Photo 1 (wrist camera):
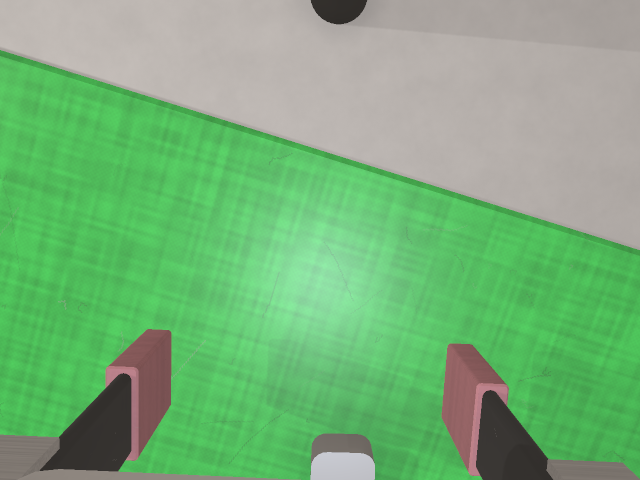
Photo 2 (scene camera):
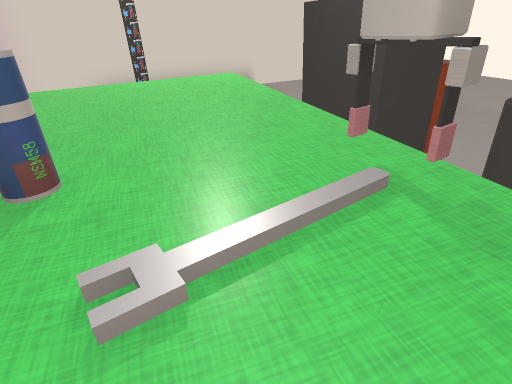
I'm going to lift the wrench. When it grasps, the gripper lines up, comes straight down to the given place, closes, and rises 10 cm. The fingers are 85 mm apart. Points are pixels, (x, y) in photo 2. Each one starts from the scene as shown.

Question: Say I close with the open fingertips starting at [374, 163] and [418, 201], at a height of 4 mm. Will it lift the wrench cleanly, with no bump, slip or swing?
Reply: No

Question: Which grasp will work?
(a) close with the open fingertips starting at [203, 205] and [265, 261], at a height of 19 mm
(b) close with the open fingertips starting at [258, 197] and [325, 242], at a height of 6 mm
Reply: (b)

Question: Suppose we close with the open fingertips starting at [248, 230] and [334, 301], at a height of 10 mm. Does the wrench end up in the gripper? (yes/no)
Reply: no

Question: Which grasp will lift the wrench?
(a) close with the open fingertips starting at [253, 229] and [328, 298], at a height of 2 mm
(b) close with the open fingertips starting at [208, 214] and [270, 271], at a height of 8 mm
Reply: (b)

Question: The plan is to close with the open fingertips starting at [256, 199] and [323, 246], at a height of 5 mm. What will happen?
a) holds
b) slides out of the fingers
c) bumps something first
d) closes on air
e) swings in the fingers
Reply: a

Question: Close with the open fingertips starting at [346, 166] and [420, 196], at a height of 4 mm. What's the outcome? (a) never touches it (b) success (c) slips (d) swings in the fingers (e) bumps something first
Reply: d

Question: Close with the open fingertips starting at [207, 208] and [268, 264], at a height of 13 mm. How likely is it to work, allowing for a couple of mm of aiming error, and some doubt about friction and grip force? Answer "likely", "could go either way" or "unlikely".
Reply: could go either way
